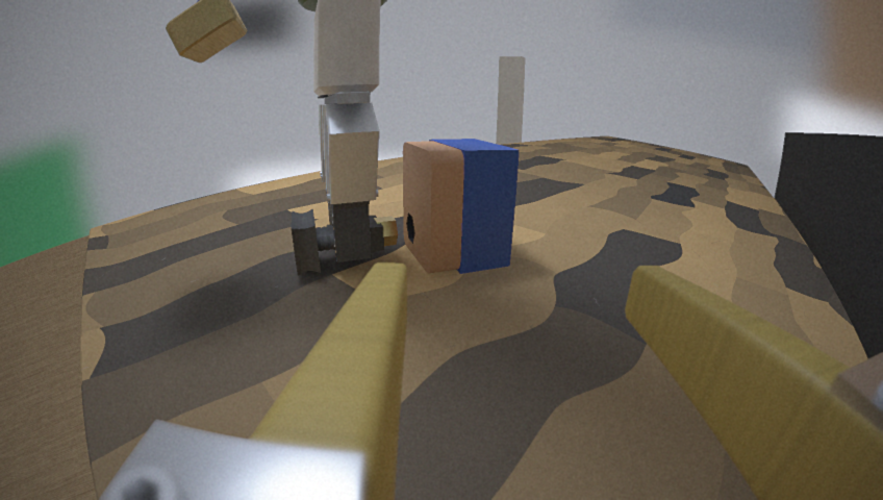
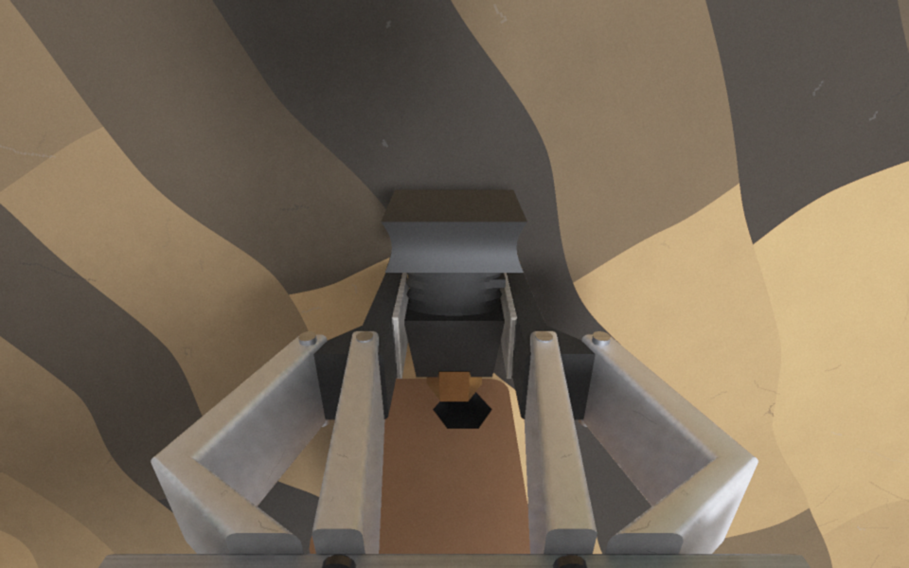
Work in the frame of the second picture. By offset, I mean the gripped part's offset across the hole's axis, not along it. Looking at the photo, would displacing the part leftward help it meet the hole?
No
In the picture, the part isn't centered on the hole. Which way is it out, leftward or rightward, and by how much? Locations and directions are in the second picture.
Leftward, 3.3 mm
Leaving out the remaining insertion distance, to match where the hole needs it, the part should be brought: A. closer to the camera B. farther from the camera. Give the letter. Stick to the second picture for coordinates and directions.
B
